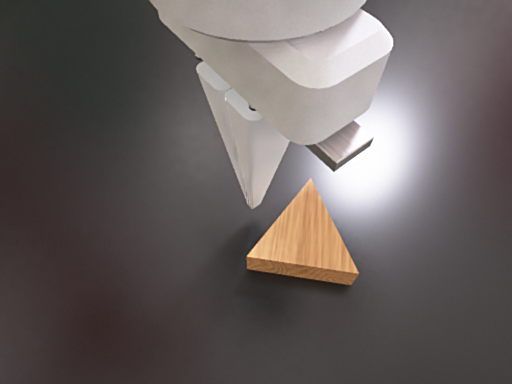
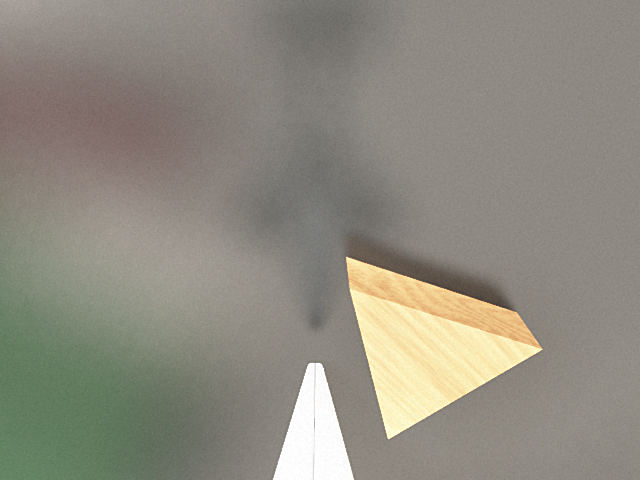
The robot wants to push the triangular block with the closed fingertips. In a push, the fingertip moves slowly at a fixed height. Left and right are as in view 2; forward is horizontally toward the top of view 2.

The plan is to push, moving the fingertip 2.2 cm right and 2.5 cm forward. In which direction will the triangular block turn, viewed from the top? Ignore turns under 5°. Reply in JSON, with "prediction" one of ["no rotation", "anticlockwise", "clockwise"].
{"prediction": "clockwise"}
